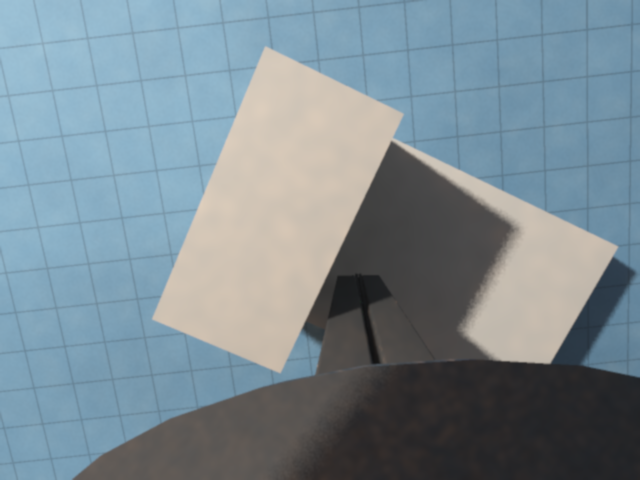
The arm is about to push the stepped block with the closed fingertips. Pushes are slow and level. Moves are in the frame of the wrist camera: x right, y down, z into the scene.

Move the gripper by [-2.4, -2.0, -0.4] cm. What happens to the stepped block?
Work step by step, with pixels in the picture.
The push goes from [357, 286] to [253, 202].
In the picture, it goes mostly left.
The center of mass is at [362, 240]. Projected to the push's height, it's at [365, 244].
The push's line passes below the center of mass.
Pushing left, below the center of mass, turns it clockwise.
Answer: It slides, and turns clockwise by about 20° (seen from above).

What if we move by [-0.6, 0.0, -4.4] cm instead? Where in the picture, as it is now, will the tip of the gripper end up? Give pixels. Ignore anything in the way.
[340, 322]
